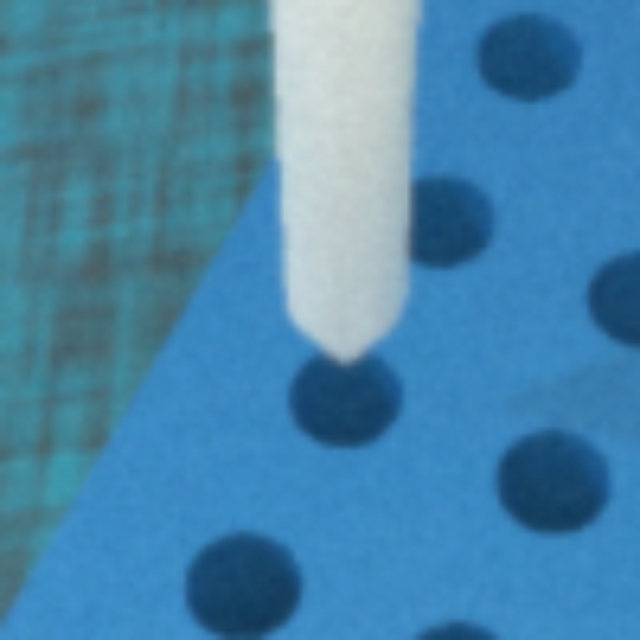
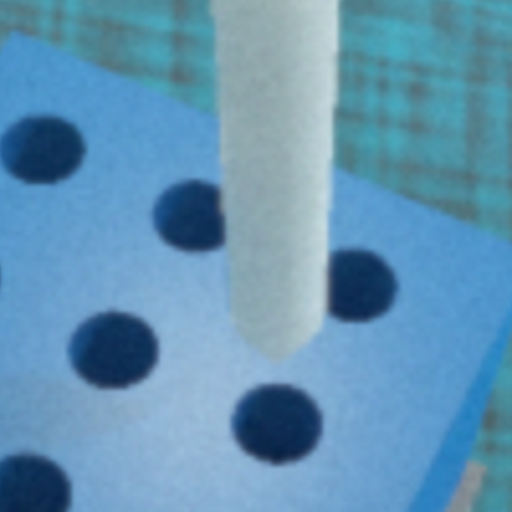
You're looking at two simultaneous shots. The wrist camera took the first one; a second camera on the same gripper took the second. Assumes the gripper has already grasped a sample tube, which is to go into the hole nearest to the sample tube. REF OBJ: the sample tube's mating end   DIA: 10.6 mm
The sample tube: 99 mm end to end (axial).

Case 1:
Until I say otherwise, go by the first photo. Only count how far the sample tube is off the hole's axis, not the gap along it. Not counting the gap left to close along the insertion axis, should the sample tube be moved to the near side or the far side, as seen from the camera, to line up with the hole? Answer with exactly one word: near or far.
far
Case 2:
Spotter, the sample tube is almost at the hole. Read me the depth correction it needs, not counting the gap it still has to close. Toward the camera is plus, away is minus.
-2.2 mm
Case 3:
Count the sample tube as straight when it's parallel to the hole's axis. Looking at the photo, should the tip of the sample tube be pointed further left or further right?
It should be pointed further right.
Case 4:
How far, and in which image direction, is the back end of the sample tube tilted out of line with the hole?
3° to the right
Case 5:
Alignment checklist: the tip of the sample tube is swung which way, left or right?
left
